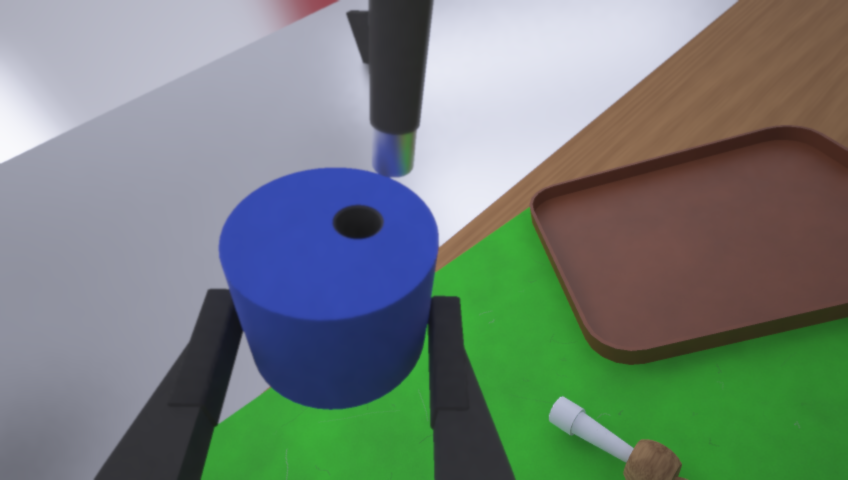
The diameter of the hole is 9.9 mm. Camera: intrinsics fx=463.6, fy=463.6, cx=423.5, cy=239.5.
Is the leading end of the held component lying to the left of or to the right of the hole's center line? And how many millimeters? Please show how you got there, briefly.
Leading end at [392, 165], hole at [358, 221]
Gap along the axis ≈ 10.8 mm
Pushed straight in, it lands at [391, 205]
Its miss has a component of 32.8 px right
Scale that way ≈ 4.62 px/mm
Offset = 32.8 / 4.62 = 7.1 mm
Answer: Right, 7.1 mm
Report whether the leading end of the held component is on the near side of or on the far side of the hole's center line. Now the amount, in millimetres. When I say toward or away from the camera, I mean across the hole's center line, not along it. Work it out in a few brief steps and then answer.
Leading end at [392, 165], hole at [358, 221]
Gap along the axis ≈ 10.8 mm
Pushed straight in, it lands at [391, 205]
Its miss has a component of 16.4 px to the far side
Scale that way ≈ 3.08 px/mm
Offset = 16.4 / 3.08 = 5.3 mm
Answer: Far side, 5.3 mm
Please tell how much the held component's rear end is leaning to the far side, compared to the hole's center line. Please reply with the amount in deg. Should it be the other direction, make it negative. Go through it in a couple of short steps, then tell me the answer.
If it were straight, the held component would be seen about 54° from end-on
It's seen about 55° from end-on
Its rear end leans 55 - 54 = 1° to the far side, so its leading end points to the near side
Answer: 1
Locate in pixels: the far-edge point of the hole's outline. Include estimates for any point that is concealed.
[358, 206]
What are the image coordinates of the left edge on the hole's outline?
[334, 221]
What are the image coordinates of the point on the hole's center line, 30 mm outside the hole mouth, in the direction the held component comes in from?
[354, 89]
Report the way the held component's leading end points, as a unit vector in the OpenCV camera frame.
[-0.09, 0.72, 0.69]
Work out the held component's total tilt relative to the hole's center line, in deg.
1°
